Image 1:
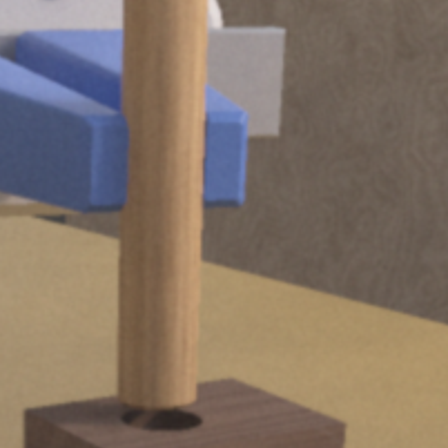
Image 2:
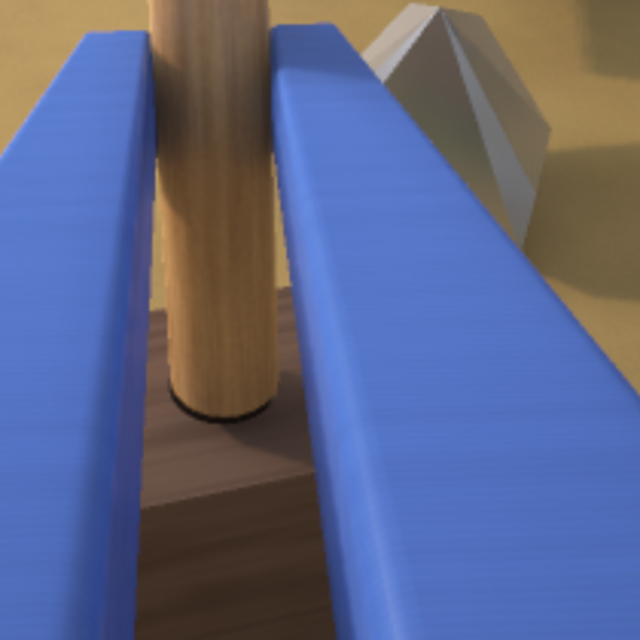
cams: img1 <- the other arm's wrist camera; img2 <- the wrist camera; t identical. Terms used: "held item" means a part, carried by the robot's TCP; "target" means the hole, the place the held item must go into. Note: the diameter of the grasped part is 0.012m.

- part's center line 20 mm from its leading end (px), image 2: (218, 225)
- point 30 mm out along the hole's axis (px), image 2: (213, 144)

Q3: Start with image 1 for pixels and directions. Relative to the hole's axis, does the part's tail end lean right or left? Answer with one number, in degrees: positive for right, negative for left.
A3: -0.7
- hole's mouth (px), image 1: (161, 419)

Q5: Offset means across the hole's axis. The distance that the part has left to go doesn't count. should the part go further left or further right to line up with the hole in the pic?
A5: further right

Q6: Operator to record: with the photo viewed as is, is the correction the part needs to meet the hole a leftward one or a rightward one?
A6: Rightward
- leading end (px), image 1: (156, 401)
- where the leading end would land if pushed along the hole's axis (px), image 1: (155, 415)
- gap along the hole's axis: 2.2 mm
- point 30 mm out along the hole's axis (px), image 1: (169, 219)
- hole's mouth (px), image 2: (223, 383)
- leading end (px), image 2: (225, 379)

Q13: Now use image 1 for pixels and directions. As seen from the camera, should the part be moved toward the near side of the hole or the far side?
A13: near

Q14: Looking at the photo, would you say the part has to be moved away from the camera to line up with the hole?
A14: No

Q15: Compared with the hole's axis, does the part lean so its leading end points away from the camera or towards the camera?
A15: towards
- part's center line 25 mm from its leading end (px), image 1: (159, 235)
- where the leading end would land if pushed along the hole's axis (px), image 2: (225, 396)
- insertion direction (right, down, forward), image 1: [-0.01, 0.94, 0.34]

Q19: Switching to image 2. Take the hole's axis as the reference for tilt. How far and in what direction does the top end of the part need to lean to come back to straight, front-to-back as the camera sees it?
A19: 2.1° away from the camera

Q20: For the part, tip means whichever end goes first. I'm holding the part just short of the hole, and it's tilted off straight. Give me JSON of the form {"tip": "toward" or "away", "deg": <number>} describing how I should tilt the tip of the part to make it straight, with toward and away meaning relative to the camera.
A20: {"tip": "toward", "deg": 2.1}
